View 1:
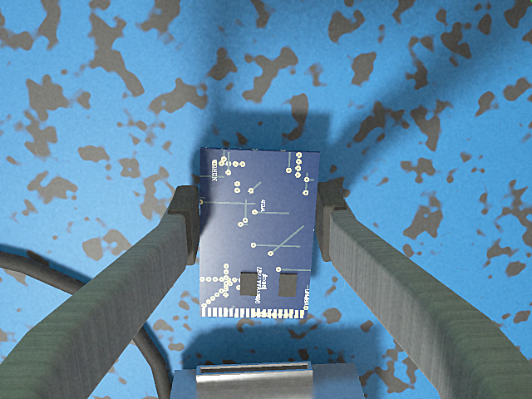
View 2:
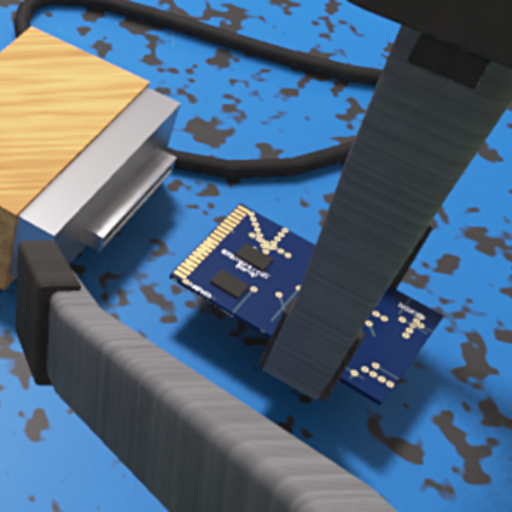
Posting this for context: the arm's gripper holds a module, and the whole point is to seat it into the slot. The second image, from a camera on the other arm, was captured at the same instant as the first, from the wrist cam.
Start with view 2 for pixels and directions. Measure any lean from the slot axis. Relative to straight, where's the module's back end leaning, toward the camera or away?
It's leaning toward the camera.
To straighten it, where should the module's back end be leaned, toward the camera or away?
It should be leaned away from the camera.
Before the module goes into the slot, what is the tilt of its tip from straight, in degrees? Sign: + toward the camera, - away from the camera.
-3°
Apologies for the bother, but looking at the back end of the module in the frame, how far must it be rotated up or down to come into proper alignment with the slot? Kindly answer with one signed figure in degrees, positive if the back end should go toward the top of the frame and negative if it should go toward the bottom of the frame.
+2°
